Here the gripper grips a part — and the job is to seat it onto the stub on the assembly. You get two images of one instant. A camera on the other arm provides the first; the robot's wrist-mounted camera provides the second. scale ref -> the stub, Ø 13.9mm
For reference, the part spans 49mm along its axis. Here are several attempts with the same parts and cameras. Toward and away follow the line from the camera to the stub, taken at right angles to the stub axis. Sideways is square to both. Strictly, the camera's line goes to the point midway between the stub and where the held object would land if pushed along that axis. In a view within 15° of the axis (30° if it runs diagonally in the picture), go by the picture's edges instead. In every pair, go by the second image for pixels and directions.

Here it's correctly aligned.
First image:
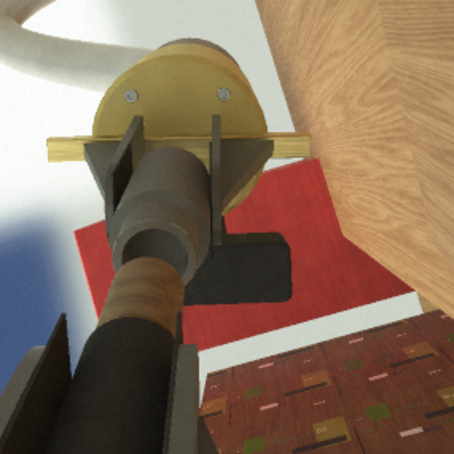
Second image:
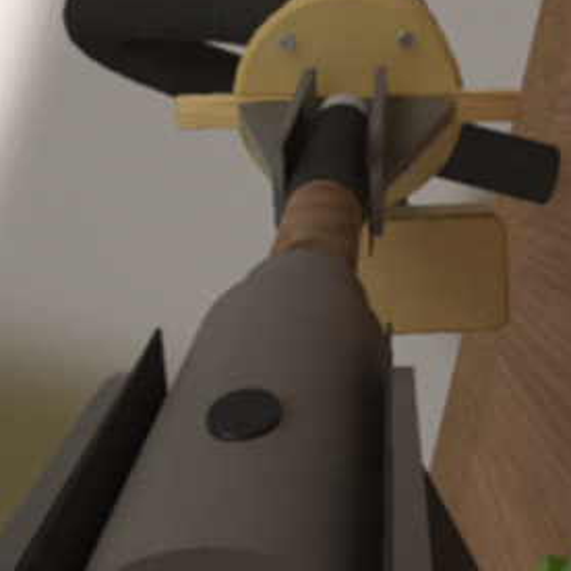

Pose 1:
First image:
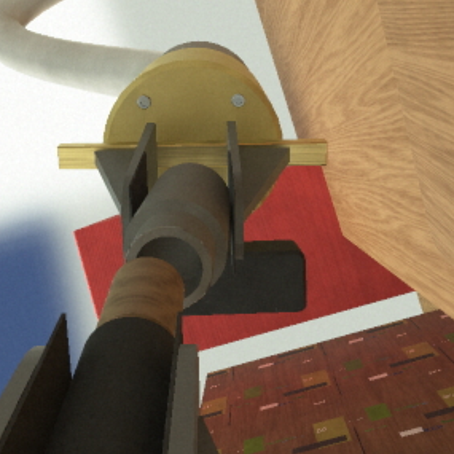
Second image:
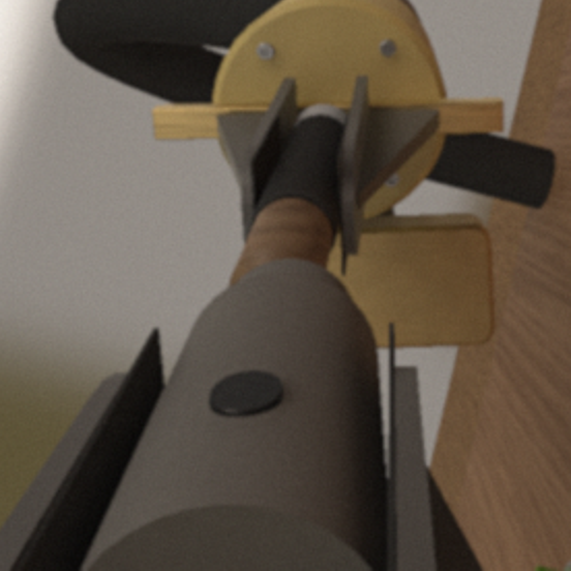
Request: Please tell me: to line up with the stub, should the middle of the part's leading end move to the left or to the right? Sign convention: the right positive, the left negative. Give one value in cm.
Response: -0.3
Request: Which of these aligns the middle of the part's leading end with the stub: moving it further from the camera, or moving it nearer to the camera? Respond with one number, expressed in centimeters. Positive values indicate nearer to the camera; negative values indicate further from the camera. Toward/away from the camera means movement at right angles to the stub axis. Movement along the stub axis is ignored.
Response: -0.1
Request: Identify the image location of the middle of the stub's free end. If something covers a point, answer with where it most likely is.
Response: (273, 296)
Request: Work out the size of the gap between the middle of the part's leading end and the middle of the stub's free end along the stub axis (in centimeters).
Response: 0.7

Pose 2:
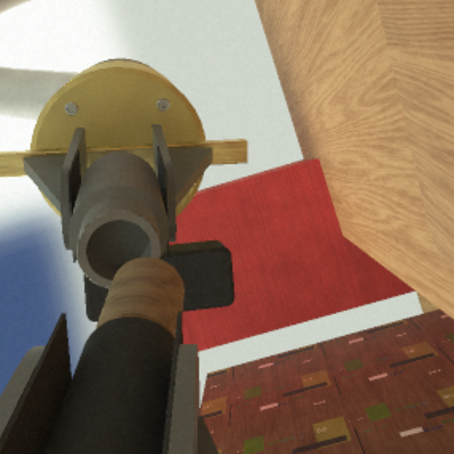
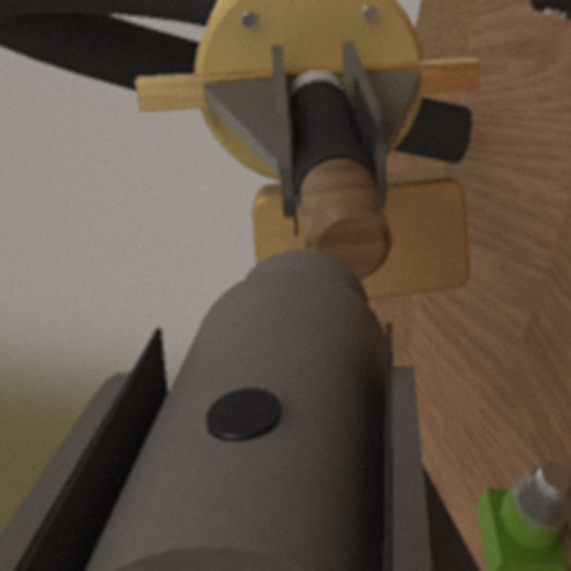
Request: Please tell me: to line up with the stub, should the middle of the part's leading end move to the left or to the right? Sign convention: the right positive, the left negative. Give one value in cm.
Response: +0.8
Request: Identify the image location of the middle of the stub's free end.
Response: (350, 248)
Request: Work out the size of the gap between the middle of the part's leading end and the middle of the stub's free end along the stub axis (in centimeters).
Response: 1.5

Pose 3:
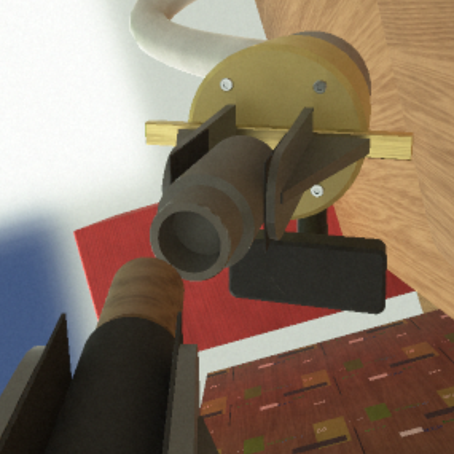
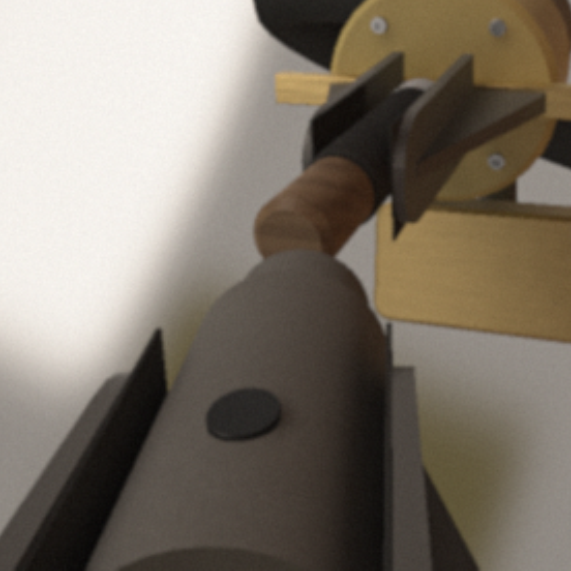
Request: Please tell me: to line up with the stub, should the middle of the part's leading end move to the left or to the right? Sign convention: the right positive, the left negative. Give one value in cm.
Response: -0.8
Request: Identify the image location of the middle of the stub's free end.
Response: (289, 242)
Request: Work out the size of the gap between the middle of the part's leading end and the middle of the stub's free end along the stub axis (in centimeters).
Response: 1.2

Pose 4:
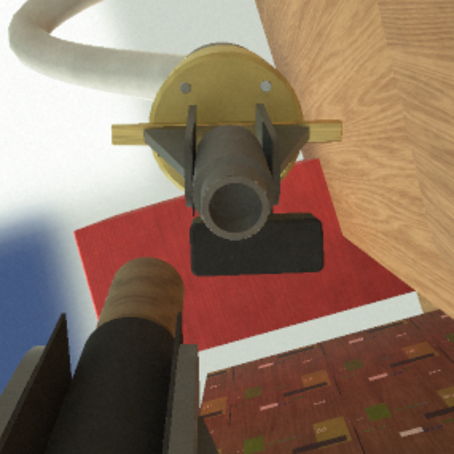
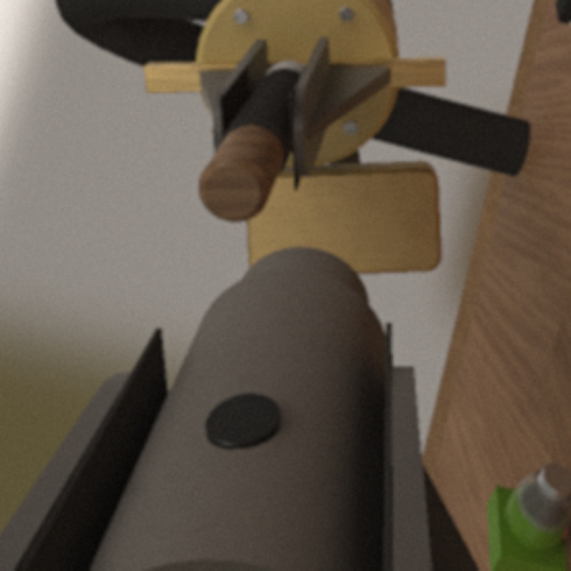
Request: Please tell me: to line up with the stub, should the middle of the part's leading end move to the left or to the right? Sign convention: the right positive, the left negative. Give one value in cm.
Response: -1.7
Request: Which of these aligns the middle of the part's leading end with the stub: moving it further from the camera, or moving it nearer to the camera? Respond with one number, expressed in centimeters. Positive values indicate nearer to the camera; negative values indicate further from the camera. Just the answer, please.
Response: -0.7
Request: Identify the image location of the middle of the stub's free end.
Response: (232, 192)
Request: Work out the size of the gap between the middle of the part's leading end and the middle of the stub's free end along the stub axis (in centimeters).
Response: 4.1

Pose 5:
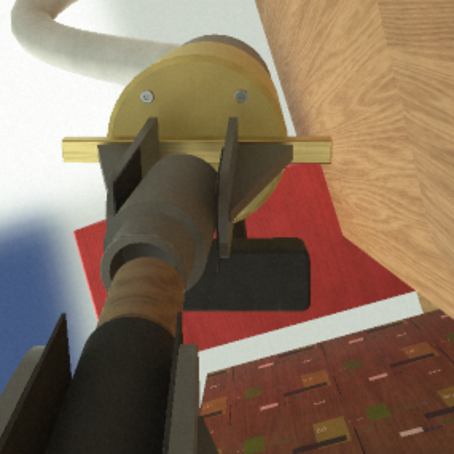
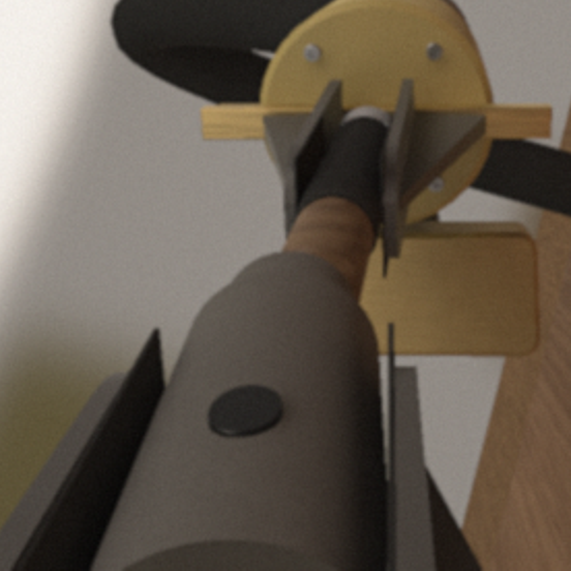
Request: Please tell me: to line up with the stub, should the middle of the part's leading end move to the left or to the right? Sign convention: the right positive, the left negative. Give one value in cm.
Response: +0.2
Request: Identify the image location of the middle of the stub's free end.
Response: (312, 295)
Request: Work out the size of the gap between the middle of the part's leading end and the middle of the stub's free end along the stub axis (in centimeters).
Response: 0.6
